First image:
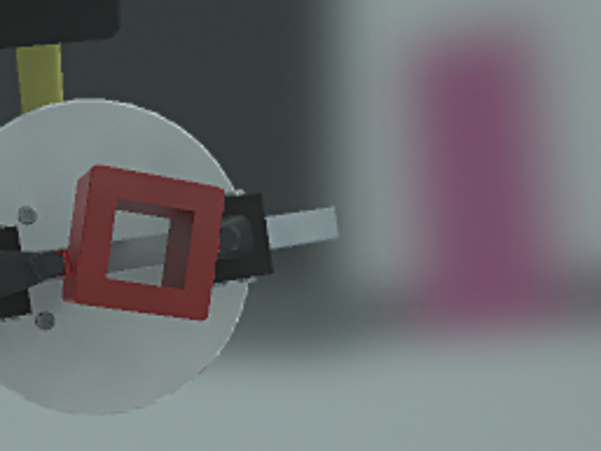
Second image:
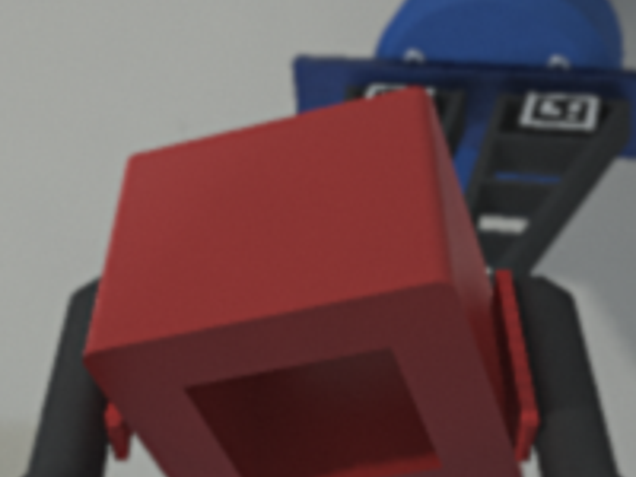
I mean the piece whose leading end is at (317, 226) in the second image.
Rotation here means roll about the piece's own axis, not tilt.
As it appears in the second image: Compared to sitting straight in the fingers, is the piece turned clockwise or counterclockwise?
counterclockwise

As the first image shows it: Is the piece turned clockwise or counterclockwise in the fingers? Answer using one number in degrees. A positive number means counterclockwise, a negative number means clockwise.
-17

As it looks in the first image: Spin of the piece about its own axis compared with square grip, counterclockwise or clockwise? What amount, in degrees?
17° clockwise

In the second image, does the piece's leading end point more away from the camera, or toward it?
away
